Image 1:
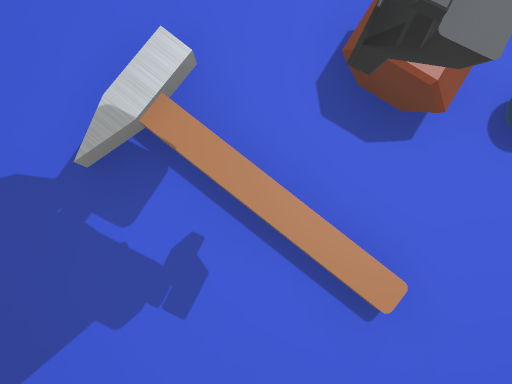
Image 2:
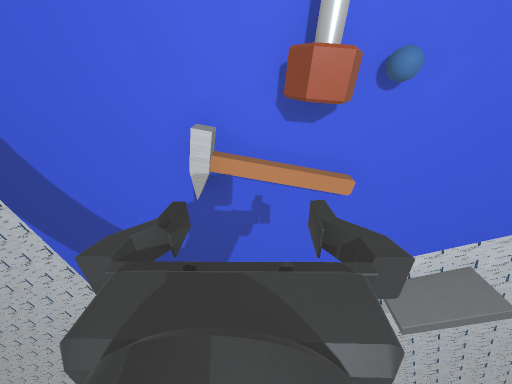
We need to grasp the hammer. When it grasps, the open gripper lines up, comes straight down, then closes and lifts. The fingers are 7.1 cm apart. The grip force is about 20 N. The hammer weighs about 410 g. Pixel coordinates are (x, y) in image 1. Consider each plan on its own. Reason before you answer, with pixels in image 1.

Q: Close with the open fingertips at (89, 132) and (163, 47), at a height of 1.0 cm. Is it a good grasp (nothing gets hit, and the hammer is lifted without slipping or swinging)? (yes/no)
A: Way in: a finger hits the hammer at (86, 132).
Answer: no

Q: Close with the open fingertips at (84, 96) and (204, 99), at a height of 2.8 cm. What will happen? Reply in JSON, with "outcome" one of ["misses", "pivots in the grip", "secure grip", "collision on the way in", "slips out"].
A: Way in: clear.
Between the pads: nothing. They close 0.3 cm short of it.
Answer: {"outcome": "misses"}

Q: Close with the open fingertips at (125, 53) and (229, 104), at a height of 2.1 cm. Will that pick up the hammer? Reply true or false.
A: Way in: clear.
The fingers overlap it by 0.4 cm from their tips.
Width at the pads: 2.9 cm
Once gripped, the pads press on it head-on.
Weight: about 410 g
Center of mass: (155, 105), 2.1 cm horizontally from the middle of where it's gripped
The pads can hold that.
Answer: true

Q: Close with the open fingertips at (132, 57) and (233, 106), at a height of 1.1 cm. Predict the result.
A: Way in: clear.
The fingers overlap it by 1.4 cm from their tips.
Width at the pads: 3.0 cm
Once gripped, the pads press on it head-on.
Weight: about 410 g
Center of mass: (155, 105), 2.2 cm horizontally from the middle of where it's gripped
The pads can hold that.
Answer: It's held firmly, and lifts cleanly.

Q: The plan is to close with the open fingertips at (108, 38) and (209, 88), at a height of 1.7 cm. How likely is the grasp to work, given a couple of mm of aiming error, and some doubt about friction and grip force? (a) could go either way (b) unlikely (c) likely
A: Way in: clear.
The fingers overlap it by 0.8 cm from their tips.
Width at the pads: 2.8 cm
Once gripped, the pads press on it head-on.
Weight: about 410 g
Center of mass: (155, 105), 2.4 cm horizontally from the middle of where it's gripped
The pads can hold that.
Answer: c

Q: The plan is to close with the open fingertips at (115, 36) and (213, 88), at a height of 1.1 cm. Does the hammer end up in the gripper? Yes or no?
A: Way in: clear.
The fingers overlap it by 1.4 cm from their tips.
Width at the pads: 2.7 cm
Once gripped, the pads press on it head-on.
Weight: about 410 g
Center of mass: (155, 105), 2.8 cm horizontally from the middle of where it's gripped
The pads can hold that.
Answer: Yes
